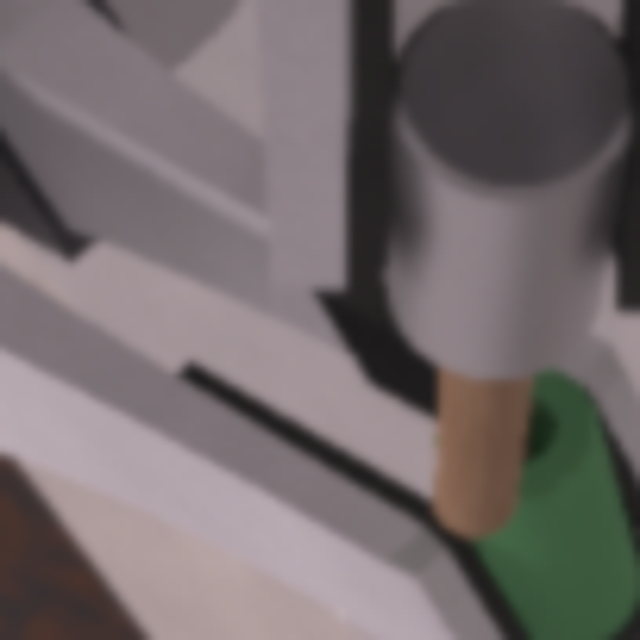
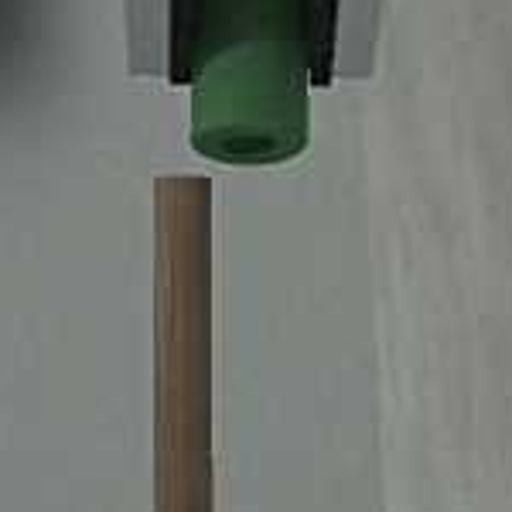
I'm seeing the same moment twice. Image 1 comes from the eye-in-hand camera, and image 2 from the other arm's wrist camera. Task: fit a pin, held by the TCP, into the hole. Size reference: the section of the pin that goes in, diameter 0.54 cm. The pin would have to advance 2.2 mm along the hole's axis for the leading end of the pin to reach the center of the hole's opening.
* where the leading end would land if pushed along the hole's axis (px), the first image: (481, 514)
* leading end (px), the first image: (475, 497)
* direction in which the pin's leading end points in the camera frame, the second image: [0.00, -0.98, 0.17]
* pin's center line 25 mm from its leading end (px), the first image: (489, 346)
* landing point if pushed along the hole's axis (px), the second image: (183, 156)
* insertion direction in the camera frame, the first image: [0.19, 0.57, 0.80]
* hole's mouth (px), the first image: (514, 429)
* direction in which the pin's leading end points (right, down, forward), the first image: [-0.02, 0.42, 0.91]
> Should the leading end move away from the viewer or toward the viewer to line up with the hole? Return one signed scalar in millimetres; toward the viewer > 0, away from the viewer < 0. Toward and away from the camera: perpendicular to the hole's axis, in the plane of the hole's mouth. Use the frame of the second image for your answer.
2.8
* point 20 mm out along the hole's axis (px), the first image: (459, 258)
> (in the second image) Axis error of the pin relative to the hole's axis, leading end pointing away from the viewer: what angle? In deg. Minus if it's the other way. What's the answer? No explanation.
-16.0
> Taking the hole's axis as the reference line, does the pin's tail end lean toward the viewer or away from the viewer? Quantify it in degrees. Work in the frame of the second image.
16.0° away
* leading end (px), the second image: (183, 178)
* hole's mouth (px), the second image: (249, 145)
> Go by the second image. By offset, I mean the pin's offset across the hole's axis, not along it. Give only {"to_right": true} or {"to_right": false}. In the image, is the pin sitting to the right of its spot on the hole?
{"to_right": false}
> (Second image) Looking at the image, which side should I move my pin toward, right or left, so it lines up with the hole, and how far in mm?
Right, 6.2 mm
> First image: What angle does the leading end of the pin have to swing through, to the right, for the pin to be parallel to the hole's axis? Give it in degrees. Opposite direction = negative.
8.7
